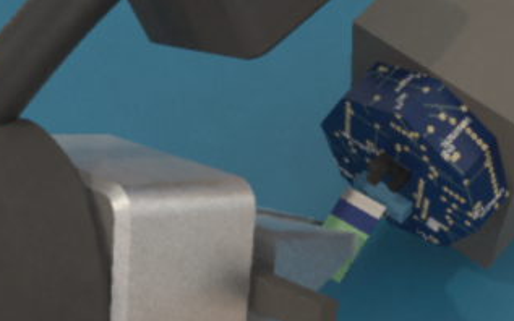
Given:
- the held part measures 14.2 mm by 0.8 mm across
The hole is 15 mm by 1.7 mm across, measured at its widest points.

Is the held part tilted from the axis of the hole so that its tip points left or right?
Left
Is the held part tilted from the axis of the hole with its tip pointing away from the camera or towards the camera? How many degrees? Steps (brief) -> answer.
Tip at [366, 197]
10 mm back along its center line: [349, 224]
If it were straight, that would be at [345, 219]
The difference has a component of 3.4 px away from the camera
At about 1.29 px/mm, that's 3.4 / 1.29 = 2.6 mm
Its tail end leans asin(2.6 / 10) = 15° that way, so its tip points towards the camera
Final answer: 15 degrees towards
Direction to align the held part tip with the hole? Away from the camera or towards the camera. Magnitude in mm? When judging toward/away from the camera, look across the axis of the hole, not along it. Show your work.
Tip at [366, 197], hole at [377, 202]
Gap along the axis ≈ 3.2 mm
Pushed straight in, it lands at [373, 190]
Its miss has a component of 5.7 px towards the camera
Scale that way ≈ 1.39 px/mm
Offset = 5.7 / 1.39 = 4.1 mm
Final answer: 4.1 mm away
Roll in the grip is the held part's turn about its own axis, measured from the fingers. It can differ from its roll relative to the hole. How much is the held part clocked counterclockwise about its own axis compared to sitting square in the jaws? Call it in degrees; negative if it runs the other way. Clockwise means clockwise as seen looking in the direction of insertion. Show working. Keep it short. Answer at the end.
Across its tip, its midline runs from [347, 186] to [385, 208]
Square in the fingers, that would run from [351, 190] to [382, 203]
So it's rolled about 26° clockwise
Final answer: -26
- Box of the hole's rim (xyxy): [358, 187, 396, 216]
